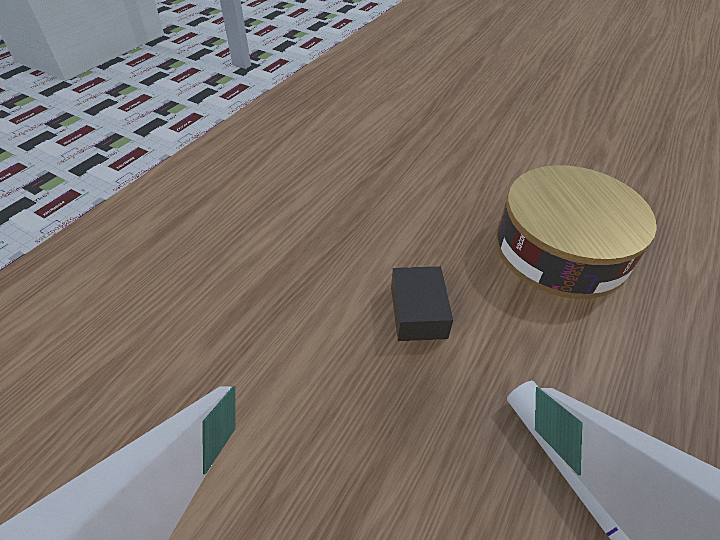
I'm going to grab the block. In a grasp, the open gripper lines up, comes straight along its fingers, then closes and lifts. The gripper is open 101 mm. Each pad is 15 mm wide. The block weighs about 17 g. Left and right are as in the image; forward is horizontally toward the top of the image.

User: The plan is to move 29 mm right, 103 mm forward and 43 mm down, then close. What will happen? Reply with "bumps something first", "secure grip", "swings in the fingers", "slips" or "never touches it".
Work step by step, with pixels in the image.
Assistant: Open fingertips: (335, 267) and (518, 268)
Their height above the table: 28 mm
Way in: clear.
Between the pads: nothing. They close 7 mm short of it.
Answer: never touches it

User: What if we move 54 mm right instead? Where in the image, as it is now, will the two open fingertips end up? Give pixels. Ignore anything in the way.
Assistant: (397, 408) and (695, 409)

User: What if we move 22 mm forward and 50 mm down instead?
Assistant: (265, 410) and (491, 411)

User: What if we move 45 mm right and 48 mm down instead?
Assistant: (366, 459) and (610, 460)

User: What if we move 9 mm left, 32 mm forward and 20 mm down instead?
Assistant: (235, 355) and (479, 356)
